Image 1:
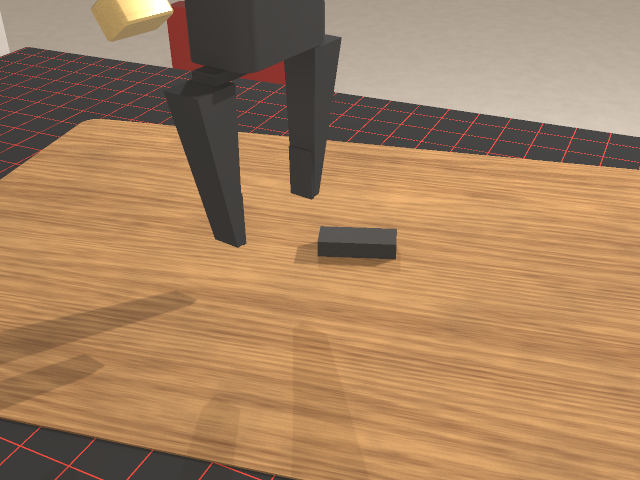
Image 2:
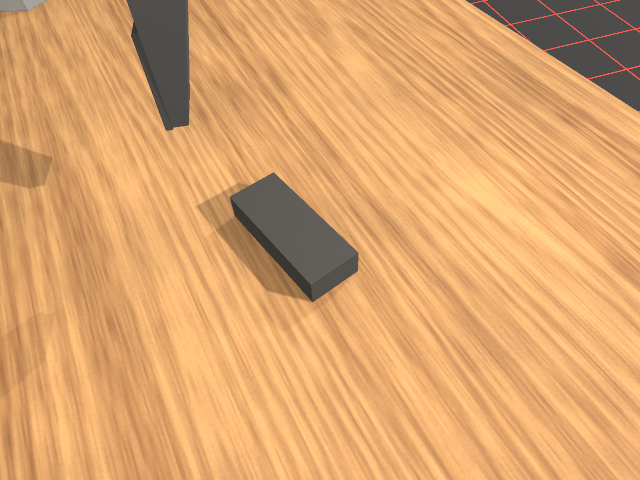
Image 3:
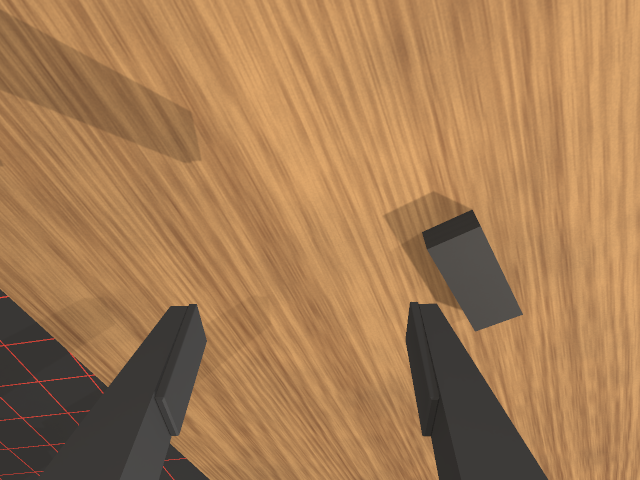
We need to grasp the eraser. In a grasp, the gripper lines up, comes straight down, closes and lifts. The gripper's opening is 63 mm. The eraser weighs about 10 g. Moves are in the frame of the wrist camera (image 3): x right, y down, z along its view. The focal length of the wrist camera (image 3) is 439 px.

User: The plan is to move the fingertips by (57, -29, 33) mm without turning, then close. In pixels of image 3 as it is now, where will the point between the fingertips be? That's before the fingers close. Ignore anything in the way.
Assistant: (457, 229)

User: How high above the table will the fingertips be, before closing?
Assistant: 6 mm

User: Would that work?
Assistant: Yes
